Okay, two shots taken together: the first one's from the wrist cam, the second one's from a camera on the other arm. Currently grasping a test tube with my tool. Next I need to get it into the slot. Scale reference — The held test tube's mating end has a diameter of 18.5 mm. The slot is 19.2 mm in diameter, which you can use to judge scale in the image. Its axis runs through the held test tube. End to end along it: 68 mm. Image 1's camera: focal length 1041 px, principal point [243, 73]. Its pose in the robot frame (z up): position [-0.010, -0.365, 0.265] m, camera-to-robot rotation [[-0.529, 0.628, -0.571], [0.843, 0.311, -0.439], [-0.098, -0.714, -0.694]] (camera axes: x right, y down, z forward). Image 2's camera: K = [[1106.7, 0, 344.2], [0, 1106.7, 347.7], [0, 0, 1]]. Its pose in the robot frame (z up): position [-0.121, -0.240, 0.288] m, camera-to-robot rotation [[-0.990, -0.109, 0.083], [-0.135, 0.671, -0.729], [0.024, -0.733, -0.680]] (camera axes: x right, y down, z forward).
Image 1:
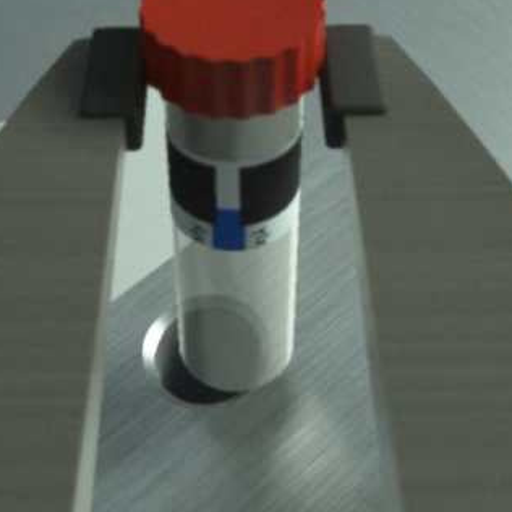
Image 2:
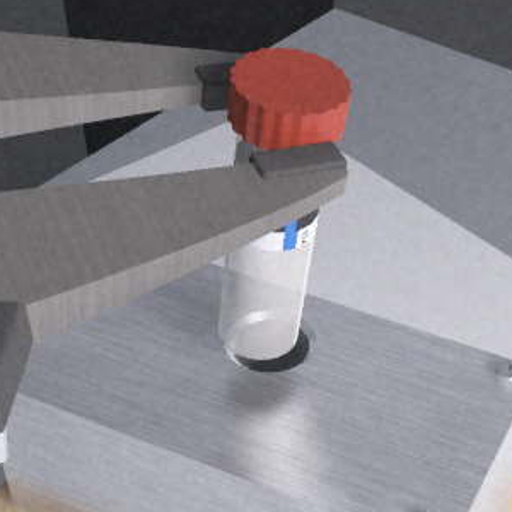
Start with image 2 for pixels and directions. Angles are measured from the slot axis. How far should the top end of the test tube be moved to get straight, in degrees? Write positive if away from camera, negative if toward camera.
+3°
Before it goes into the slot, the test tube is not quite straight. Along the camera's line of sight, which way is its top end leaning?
Toward the camera
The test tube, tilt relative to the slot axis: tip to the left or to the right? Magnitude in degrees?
7° left
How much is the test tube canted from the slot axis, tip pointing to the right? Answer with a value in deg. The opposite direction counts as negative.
-7
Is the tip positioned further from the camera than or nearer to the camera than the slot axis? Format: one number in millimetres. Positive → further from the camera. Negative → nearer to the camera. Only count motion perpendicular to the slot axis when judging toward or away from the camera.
-7.6
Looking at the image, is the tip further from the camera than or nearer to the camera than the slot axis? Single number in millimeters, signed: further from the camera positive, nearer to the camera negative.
-7.6
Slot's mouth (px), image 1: [206, 349]
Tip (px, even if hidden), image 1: [236, 346]
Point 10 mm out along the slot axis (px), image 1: [199, 317]
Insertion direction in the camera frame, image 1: [0.10, 0.71, 0.69]
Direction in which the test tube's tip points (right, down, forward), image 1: [0.00, 0.78, 0.63]
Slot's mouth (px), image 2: [270, 340]
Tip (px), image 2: [257, 333]
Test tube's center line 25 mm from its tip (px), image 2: [268, 252]
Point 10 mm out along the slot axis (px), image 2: [269, 309]
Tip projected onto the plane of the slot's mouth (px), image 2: [258, 362]
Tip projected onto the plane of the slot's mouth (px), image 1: [241, 375]
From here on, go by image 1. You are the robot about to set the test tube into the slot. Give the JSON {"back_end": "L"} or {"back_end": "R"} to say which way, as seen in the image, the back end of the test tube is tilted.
{"back_end": "R"}
